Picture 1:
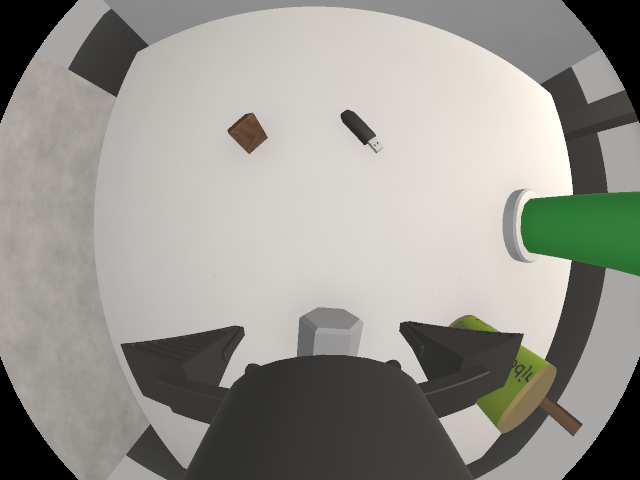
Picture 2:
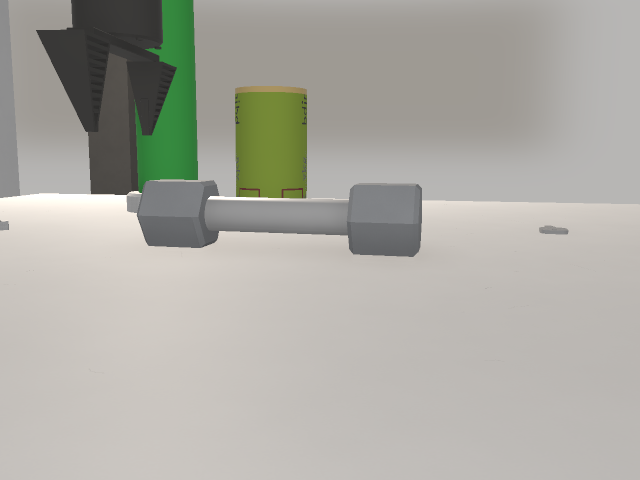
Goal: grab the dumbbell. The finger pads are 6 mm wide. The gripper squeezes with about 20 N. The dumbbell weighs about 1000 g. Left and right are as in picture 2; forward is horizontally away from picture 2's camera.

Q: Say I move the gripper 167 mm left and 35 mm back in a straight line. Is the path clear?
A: Yes
